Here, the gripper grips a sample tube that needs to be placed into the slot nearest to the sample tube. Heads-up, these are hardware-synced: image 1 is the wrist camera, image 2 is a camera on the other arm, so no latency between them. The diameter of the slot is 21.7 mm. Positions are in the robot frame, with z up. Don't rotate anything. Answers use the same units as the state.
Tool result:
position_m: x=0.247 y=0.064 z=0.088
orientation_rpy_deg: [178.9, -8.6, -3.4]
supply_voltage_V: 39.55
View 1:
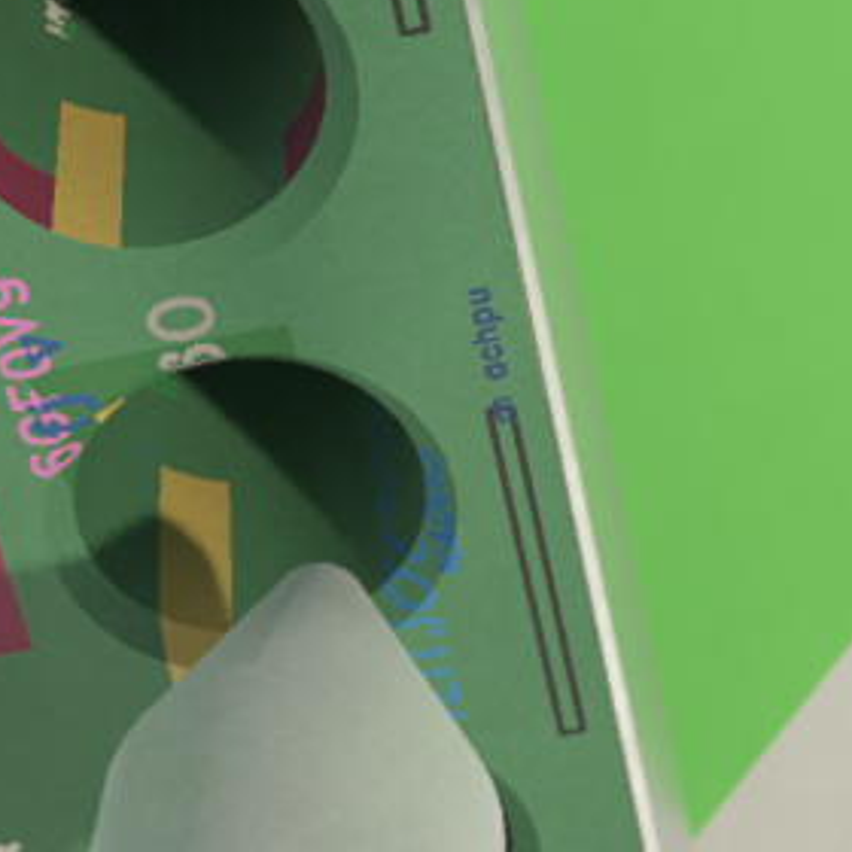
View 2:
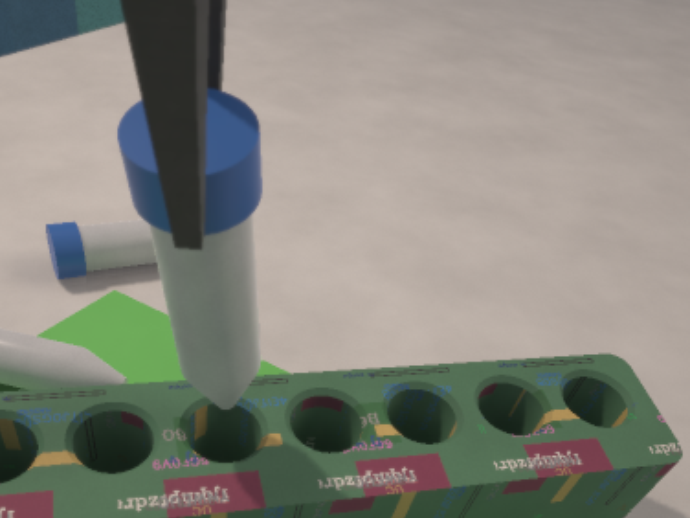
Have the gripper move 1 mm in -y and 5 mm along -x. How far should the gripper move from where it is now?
x=-0.005 y=-0.001 z=0.000
